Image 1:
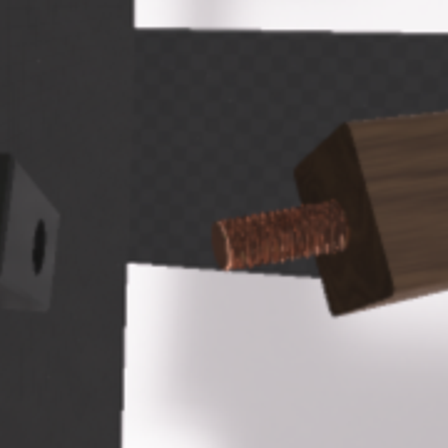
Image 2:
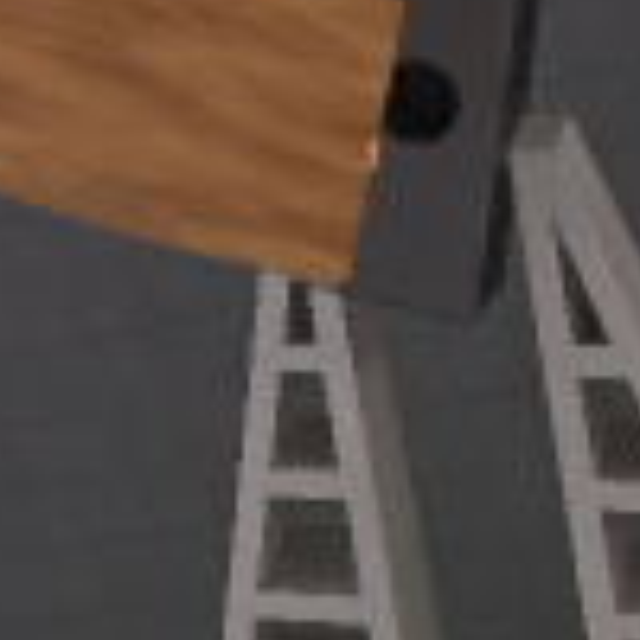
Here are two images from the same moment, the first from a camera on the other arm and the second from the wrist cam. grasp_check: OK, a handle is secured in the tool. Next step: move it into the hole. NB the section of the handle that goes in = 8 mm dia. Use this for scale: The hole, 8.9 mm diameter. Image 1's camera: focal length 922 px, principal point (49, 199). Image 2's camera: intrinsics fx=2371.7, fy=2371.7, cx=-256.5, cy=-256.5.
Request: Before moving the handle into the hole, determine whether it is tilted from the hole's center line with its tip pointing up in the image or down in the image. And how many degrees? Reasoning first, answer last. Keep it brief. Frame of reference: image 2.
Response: Tip at (339, 144)
50 mm back along its center line: (51, 47)
If it were straight, that would be at (199, 243)
The difference has a component of 177.8 px up in the image
At about 13.13 px/mm, that's 177.8 / 13.13 = 13.5 mm
Its tail end leans asin(13.5 / 50) = 16° that way, so its tip points down in the image
So: down, 16°
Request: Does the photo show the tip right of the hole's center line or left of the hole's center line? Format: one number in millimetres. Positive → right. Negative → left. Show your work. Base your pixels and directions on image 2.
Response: Tip at (339, 144), hole at (415, 101)
Gap along the axis ≈ 27.4 mm
Pushed straight in, it lands at (395, 105)
Its miss has a component of 20.3 px left
Scale that way ≈ 9.89 px/mm
Offset = 20.3 / 9.89 = 2.1 mm
So: -2.1
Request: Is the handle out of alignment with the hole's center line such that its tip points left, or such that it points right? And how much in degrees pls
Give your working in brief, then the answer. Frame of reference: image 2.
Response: Tip at (339, 144)
50 mm back along its center line: (51, 47)
If it were straight, that would be at (199, 243)
The difference has a component of 162.1 px left
At about 12.76 px/mm, that's 162.1 / 12.76 = 12.7 mm
Its tail end leans asin(12.7 / 50) = 15° that way, so its tip points right
So: right, 15°
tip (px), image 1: (218, 246)
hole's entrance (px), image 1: (39, 247)
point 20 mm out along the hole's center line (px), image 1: (168, 256)
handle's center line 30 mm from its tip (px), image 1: (408, 213)
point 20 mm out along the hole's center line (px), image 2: (377, 129)
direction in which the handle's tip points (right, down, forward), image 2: [0.63, 0.27, 0.72]
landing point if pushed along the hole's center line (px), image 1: (39, 233)
